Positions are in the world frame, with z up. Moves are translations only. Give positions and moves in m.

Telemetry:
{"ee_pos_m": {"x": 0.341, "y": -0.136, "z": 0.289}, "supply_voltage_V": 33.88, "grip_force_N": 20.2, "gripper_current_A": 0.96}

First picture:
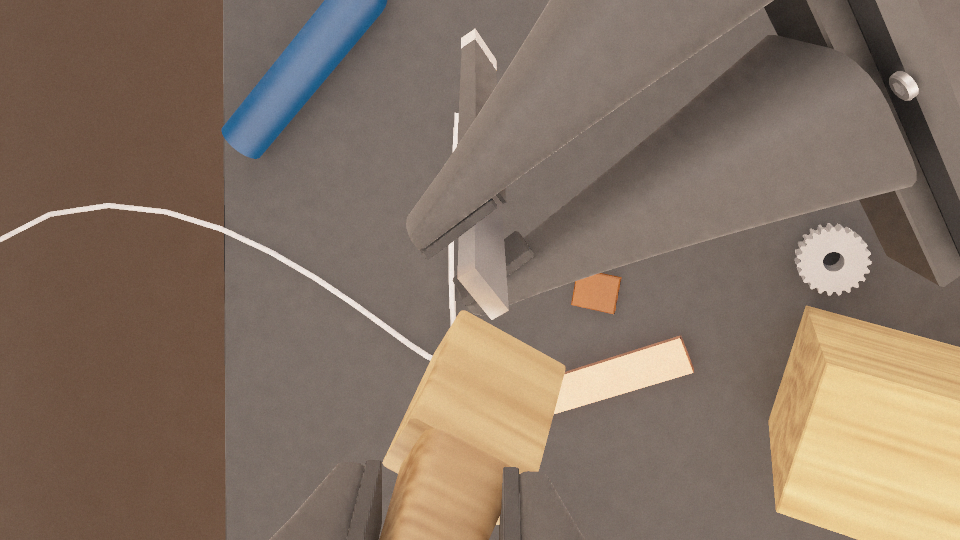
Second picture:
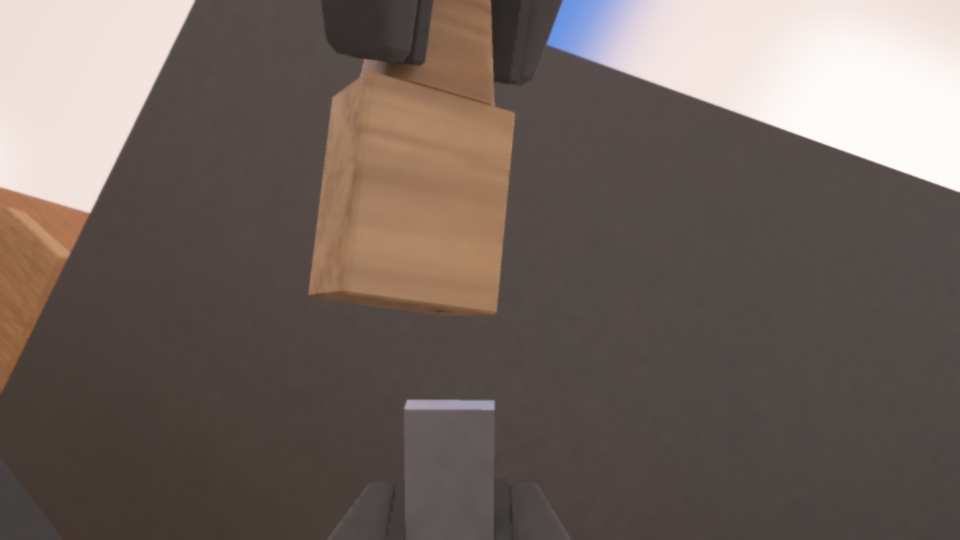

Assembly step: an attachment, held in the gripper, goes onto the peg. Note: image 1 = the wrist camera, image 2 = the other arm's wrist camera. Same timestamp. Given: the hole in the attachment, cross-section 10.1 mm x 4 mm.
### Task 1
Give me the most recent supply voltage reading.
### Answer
33.88 V
